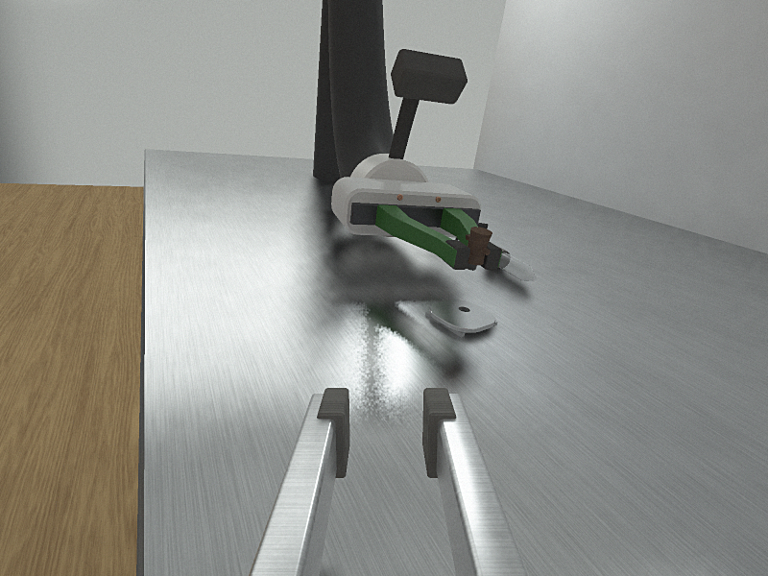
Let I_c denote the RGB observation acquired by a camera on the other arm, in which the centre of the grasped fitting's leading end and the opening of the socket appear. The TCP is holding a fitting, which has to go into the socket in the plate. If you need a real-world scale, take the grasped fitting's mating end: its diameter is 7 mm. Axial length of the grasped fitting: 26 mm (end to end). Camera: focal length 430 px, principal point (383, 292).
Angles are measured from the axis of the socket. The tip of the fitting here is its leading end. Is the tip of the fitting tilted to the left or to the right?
The tip is tilted to the left.
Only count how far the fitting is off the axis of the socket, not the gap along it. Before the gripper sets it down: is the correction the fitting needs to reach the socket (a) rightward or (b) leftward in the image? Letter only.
a
